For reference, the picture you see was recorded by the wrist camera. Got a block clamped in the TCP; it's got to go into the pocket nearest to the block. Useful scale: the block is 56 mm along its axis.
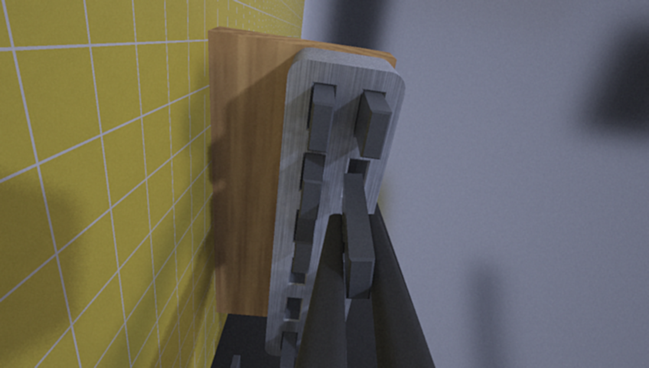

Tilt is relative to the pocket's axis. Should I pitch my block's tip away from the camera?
Yes.
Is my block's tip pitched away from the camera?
No.
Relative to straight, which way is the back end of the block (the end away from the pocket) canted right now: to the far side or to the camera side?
Far side
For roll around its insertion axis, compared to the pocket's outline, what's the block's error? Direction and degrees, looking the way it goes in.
Counterclockwise 7.2°
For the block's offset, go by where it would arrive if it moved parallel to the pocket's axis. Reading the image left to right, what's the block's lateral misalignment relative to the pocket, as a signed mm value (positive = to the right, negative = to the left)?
-2.7 mm
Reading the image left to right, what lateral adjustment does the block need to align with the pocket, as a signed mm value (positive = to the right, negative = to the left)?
+2.7 mm
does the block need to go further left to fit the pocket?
no
